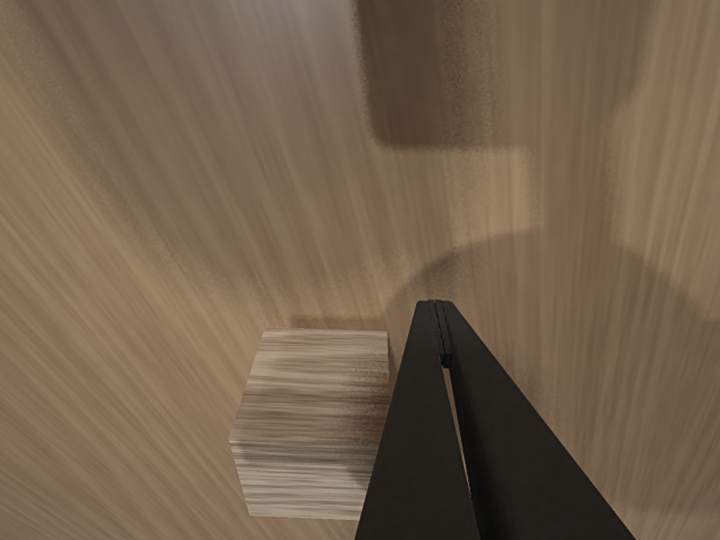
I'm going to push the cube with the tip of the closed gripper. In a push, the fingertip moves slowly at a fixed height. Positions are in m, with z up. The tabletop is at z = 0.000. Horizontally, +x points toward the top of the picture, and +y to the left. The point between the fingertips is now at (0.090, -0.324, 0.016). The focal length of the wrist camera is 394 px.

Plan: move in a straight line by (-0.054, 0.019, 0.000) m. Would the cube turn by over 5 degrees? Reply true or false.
true

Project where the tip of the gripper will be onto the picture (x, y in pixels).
(359, 428)

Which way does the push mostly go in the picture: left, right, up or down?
down

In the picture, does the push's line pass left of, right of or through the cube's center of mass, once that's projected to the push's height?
Right of it
